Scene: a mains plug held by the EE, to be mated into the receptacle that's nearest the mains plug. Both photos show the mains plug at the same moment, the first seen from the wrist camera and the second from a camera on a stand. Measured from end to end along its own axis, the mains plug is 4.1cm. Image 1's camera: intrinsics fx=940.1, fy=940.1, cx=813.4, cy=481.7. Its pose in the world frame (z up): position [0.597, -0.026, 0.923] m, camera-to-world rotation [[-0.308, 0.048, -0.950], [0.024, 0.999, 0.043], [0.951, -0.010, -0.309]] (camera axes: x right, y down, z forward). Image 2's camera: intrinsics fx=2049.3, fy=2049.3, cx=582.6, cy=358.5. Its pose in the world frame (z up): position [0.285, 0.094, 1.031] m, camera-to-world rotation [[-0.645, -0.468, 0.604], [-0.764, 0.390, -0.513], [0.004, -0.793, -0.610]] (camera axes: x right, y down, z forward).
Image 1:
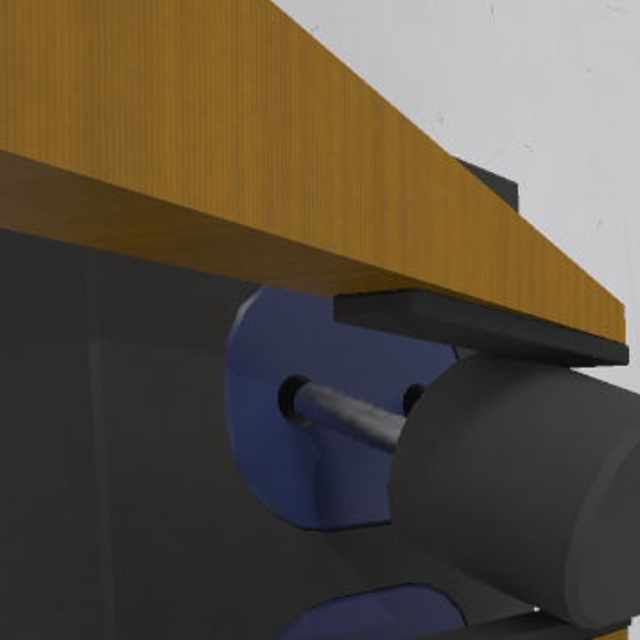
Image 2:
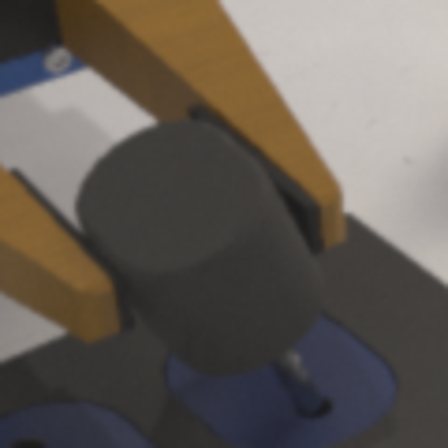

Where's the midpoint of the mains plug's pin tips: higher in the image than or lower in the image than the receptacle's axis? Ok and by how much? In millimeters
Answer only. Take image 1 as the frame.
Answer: lower, 0.2 mm
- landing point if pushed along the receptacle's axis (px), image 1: [362, 405]
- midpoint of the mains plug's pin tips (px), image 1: [369, 404]
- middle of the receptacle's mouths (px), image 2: [279, 377]
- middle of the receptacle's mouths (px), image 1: [364, 403]
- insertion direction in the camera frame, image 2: [0.00, 0.79, 0.61]

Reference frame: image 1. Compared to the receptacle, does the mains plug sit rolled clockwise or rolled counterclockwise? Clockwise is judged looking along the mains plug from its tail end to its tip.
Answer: clockwise

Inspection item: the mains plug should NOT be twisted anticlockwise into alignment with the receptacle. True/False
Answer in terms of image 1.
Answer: False
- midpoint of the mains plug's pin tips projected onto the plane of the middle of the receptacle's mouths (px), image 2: [278, 376]
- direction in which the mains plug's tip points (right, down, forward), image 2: [0.25, 0.60, 0.76]
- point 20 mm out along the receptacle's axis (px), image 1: [502, 397]
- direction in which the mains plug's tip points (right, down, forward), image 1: [-0.90, -0.34, 0.26]
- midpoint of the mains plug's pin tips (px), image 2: [277, 371]
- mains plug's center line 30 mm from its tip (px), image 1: [575, 487]
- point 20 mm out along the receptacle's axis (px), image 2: [268, 271]

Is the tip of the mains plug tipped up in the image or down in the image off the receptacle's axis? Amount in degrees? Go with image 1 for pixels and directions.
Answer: up, 20.2°
